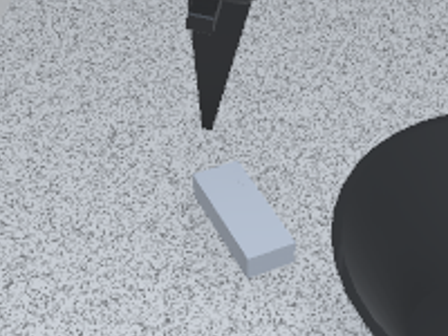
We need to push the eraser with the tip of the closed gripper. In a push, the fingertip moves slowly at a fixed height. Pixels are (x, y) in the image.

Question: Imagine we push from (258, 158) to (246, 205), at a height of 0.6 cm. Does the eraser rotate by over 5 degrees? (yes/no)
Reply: yes
